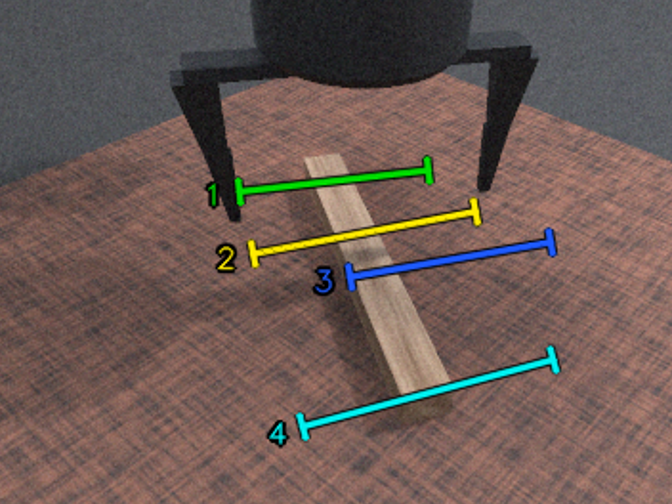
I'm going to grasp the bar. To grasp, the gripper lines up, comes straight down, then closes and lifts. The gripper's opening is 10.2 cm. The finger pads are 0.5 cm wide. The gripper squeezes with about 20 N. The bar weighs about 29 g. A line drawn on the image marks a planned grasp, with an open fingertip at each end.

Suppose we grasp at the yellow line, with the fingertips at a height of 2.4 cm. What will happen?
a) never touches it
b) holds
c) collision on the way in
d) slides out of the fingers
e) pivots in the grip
a
